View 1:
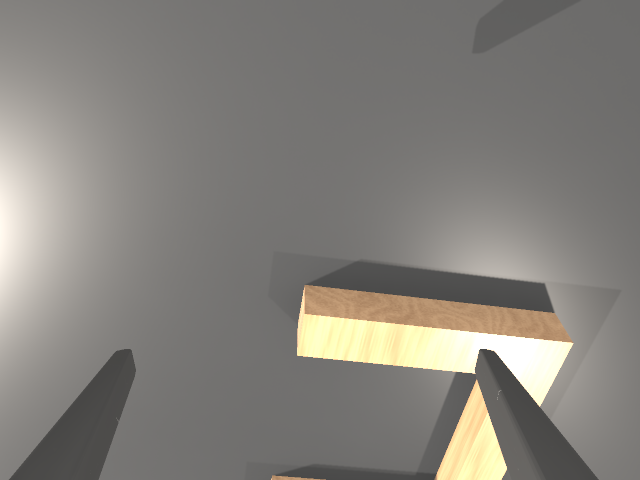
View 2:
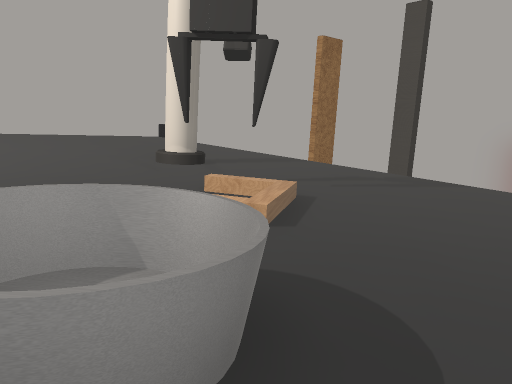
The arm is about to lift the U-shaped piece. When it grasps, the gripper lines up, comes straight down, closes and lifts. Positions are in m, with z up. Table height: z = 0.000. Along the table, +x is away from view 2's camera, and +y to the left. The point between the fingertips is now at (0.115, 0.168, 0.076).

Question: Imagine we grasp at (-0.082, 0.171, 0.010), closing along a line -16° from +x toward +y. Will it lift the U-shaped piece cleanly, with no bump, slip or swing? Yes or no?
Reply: Yes
